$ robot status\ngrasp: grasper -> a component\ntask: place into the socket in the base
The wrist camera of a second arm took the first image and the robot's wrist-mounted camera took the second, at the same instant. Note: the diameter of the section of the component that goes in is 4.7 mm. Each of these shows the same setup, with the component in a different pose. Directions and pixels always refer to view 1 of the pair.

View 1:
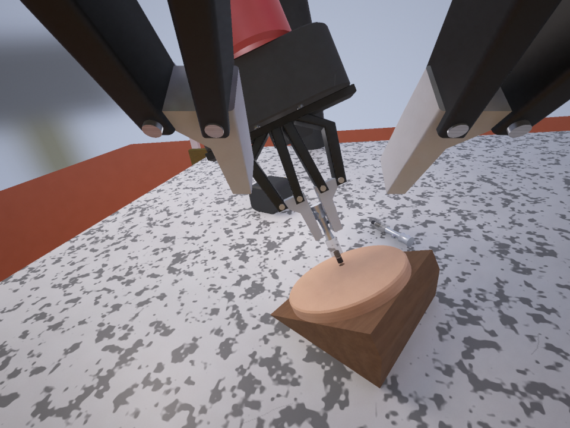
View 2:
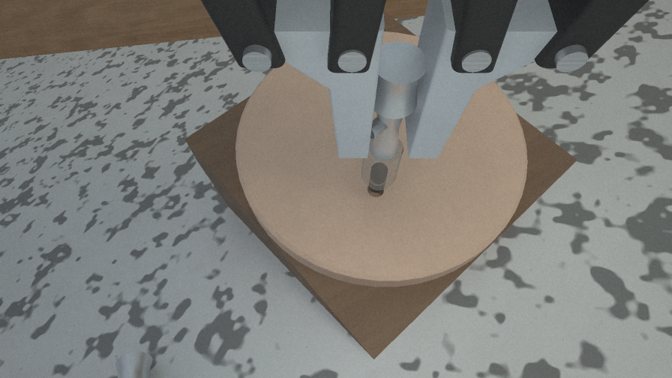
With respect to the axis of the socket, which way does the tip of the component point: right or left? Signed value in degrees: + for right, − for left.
0

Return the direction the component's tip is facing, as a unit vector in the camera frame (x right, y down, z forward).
[0.41, 0.90, 0.13]

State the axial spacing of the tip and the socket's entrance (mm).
2.1 mm

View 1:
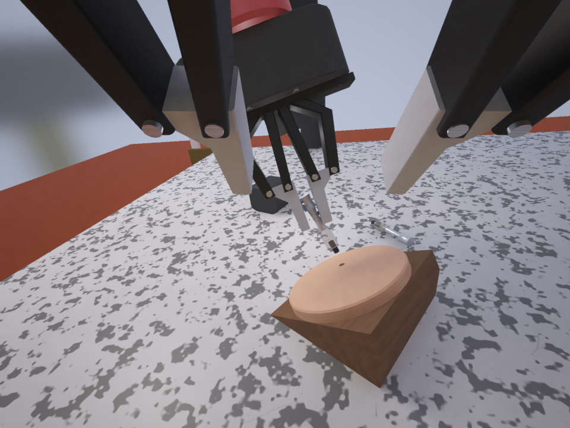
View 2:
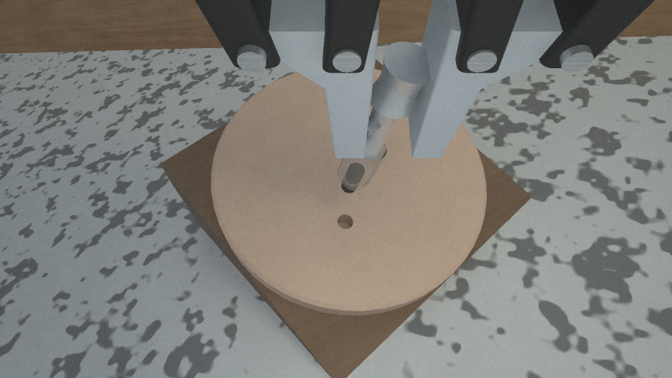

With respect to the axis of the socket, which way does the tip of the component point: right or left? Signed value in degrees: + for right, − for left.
7

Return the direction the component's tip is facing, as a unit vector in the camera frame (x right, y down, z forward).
[0.52, 0.84, 0.13]

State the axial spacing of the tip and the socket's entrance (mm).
13.6 mm

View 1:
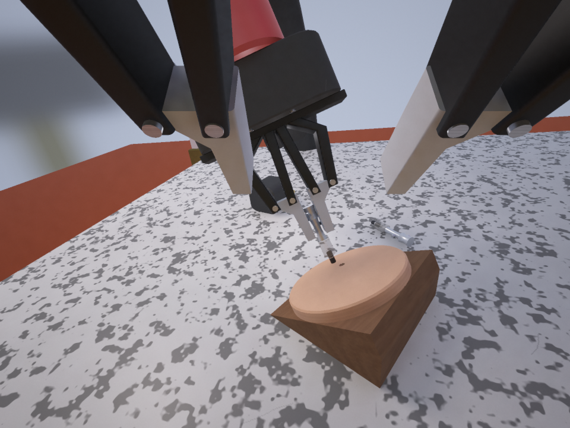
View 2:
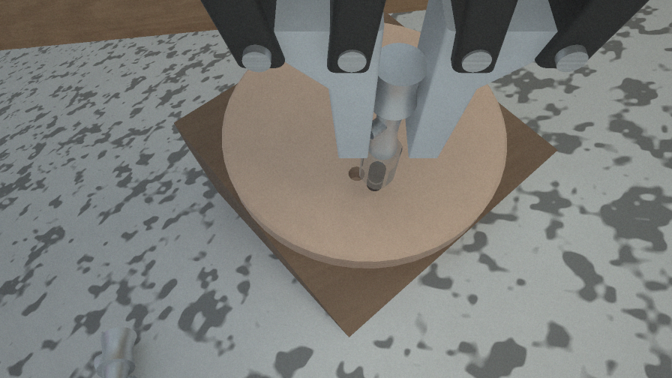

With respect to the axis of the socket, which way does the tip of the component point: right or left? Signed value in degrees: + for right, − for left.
1

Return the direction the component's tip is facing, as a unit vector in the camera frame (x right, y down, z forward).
[0.43, 0.90, 0.11]

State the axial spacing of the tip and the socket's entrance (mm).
2.7 mm

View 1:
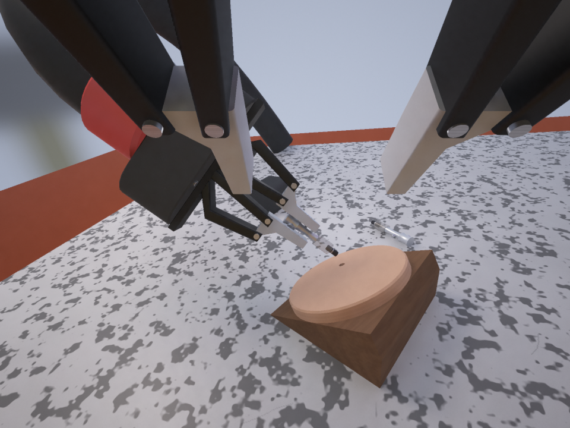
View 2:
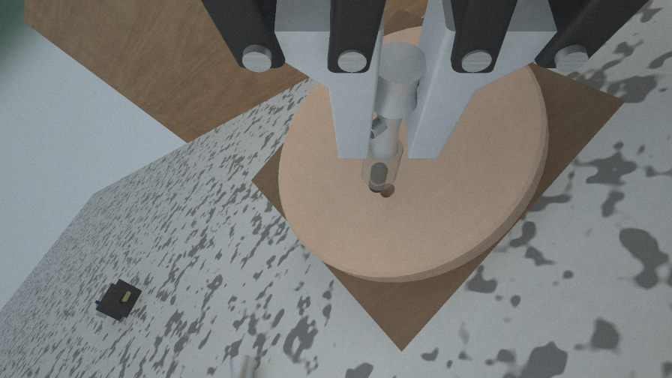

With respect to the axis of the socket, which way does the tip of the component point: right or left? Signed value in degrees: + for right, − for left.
29

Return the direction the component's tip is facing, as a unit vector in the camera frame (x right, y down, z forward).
[0.80, 0.59, 0.09]

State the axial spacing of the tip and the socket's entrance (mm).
9.0 mm

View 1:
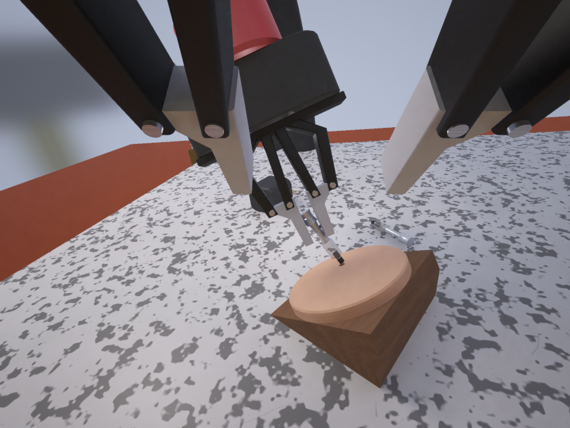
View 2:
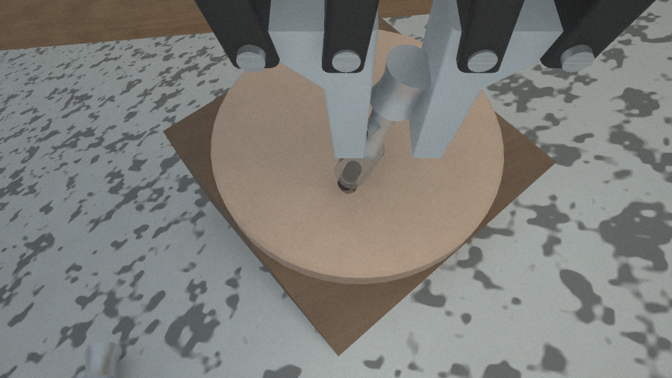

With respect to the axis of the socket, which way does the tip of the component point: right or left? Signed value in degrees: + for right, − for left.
13

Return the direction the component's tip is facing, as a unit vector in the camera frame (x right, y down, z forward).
[0.61, 0.79, 0.11]

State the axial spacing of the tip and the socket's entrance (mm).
1.8 mm
